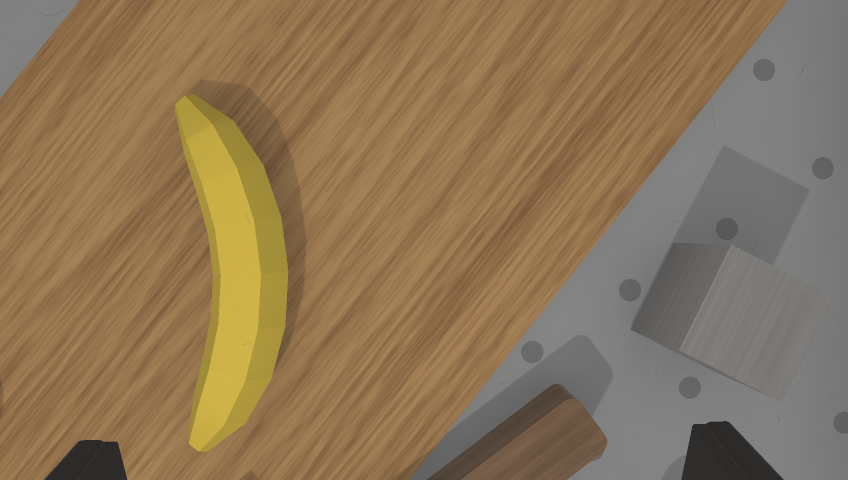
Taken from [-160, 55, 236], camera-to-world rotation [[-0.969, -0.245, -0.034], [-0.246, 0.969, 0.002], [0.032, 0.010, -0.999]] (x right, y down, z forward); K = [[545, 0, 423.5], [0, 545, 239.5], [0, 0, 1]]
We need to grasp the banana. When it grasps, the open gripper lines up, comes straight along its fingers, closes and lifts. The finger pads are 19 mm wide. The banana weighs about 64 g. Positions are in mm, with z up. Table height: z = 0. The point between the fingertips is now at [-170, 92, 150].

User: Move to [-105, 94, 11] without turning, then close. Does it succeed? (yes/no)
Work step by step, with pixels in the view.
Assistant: Open fingertips: [144, 296] and [359, 291]
Their height above the table: 11 mm
Way in: clear.
The fingers overlap it by 19 mm from their tips.
Width at the pads: 30 mm
Once gripped, the pads press on it head-on.
Weight: about 64 g
Center of mass: [235, 273]
The pads can hold that.
Answer: yes

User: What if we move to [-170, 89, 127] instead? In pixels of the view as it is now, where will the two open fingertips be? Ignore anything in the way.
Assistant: [193, 416] and [630, 403]

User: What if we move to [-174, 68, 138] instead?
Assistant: [217, 330] and [702, 319]

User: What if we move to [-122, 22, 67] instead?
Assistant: [168, 98] and [454, 95]

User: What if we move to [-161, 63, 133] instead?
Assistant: [165, 282] and [628, 273]
